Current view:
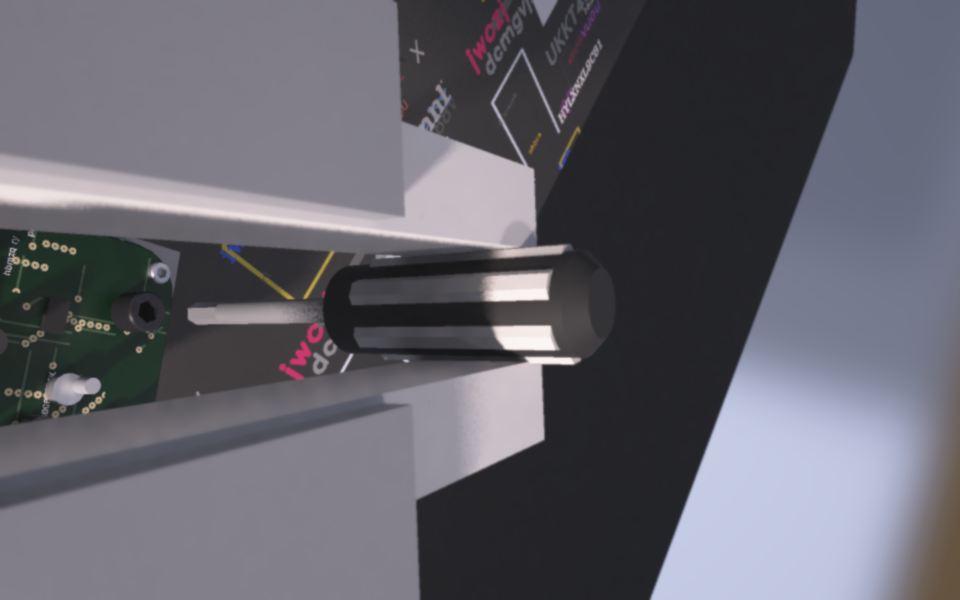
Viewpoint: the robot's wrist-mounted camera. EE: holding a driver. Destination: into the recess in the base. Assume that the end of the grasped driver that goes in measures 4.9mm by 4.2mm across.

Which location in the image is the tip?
(195, 313)
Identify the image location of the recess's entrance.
(148, 311)
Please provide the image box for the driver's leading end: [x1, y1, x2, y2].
[186, 303, 203, 323]
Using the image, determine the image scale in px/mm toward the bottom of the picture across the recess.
4.4
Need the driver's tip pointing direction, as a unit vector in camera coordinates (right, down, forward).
[-0.85, 0.03, 0.52]
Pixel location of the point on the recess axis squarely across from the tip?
(177, 310)
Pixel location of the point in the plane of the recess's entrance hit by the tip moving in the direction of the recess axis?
(166, 314)
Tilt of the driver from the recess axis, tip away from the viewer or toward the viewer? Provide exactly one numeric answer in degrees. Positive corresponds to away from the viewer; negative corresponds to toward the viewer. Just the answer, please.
2.3
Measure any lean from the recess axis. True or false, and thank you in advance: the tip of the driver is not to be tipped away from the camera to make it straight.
True
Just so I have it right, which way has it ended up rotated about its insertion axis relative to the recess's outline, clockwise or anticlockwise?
Anticlockwise
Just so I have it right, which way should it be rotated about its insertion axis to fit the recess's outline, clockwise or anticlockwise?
Clockwise
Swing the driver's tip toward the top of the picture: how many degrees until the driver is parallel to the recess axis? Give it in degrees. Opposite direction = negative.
-0.6
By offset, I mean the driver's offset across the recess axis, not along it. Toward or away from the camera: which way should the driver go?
Toward the camera
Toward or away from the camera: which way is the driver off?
Away from the camera
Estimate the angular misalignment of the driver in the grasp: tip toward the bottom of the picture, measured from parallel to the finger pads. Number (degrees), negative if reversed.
-0.5
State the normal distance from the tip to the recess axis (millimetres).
5 mm
